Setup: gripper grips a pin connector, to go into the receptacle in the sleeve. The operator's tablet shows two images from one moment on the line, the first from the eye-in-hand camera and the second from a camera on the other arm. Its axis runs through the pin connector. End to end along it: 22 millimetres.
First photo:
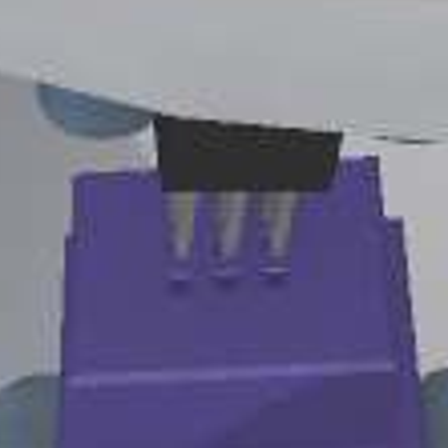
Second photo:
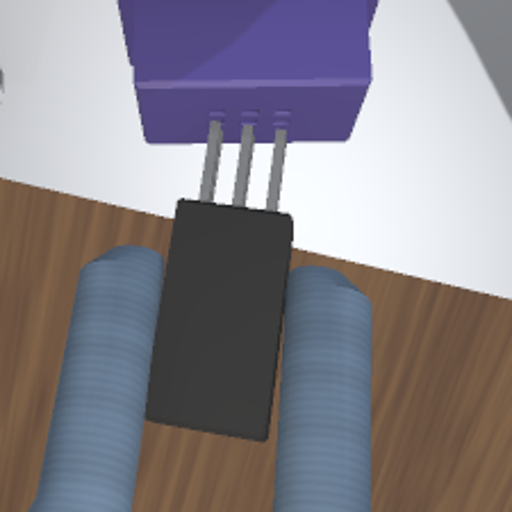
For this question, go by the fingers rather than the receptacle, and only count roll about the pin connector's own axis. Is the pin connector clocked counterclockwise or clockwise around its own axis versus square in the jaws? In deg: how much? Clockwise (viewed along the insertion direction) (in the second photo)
Counterclockwise, 4°

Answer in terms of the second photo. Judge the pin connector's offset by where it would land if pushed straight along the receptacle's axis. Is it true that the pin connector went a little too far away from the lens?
Yes

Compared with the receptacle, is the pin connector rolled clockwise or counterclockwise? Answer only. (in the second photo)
Counterclockwise

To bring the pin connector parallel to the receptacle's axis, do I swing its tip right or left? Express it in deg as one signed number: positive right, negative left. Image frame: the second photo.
-10

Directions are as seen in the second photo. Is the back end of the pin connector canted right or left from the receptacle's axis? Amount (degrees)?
Left, 10°
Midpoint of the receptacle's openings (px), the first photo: (227, 262)
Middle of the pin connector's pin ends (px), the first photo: (225, 233)
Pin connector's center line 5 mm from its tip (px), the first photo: (235, 171)
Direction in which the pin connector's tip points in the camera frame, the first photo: [-0.07, 0.67, 0.74]
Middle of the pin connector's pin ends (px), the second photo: (249, 131)
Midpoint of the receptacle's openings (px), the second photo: (249, 117)
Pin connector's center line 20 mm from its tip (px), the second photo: (210, 397)
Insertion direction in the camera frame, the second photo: [0.00, -0.91, 0.41]
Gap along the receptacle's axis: 0.7 mm
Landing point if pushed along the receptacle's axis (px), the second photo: (249, 123)
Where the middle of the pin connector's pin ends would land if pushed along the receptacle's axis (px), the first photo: (226, 241)

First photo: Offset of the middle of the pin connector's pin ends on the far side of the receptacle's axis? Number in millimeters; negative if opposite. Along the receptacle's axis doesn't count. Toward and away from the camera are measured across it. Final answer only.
+1.5

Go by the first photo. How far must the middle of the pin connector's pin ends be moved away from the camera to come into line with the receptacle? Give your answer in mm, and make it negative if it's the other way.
-1.5

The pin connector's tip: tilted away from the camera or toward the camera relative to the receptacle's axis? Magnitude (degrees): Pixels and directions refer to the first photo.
Toward, 1°
